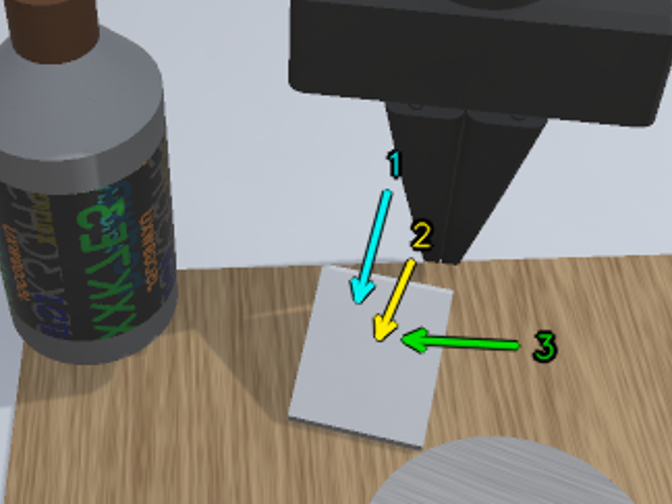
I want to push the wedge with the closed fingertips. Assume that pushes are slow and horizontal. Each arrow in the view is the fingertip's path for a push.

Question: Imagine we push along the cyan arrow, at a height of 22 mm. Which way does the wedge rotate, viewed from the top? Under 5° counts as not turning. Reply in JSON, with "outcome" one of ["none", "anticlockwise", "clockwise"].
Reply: {"outcome": "anticlockwise"}
